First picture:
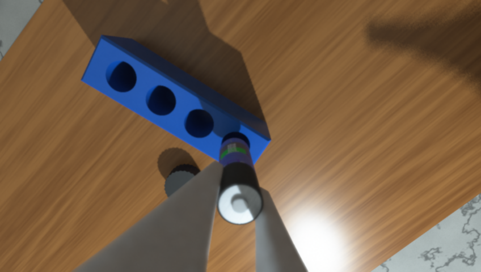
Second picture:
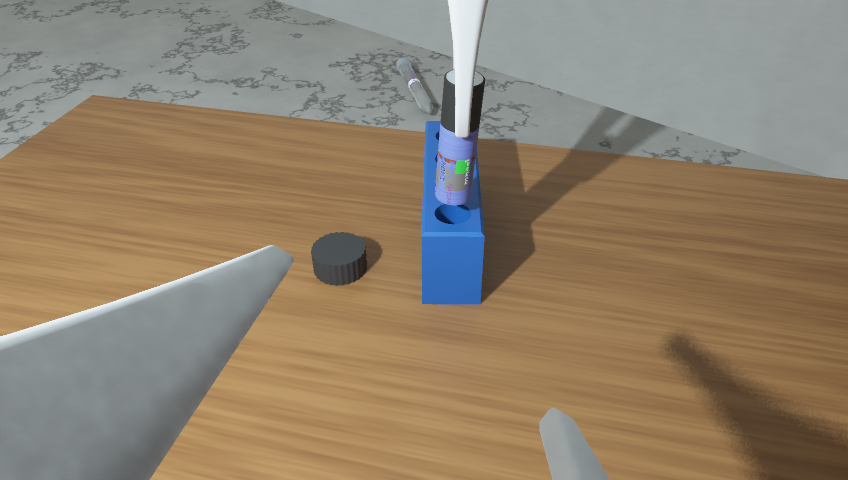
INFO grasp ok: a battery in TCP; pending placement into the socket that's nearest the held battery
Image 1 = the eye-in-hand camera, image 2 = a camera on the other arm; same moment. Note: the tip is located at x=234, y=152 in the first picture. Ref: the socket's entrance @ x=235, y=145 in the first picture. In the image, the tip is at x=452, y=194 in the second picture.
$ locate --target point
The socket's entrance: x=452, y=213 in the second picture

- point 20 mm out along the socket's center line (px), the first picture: x=234, y=156
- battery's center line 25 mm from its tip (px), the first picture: x=236, y=167
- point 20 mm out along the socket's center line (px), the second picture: x=453, y=180
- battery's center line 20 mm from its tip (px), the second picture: x=456, y=162
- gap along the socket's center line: 11.5 mm
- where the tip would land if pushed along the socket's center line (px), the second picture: x=452, y=213
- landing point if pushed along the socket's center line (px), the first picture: x=235, y=146
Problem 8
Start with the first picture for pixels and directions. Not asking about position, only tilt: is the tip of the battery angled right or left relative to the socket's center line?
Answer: left
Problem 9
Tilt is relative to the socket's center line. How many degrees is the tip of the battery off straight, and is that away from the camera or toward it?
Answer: 2°, away from the camera
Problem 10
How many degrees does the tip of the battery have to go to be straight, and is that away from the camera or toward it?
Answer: 2°, toward the camera
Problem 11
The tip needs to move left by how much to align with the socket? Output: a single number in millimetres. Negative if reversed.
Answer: -0.2
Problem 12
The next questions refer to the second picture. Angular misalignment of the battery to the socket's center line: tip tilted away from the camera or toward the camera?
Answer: away
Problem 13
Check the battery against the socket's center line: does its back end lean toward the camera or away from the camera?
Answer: toward
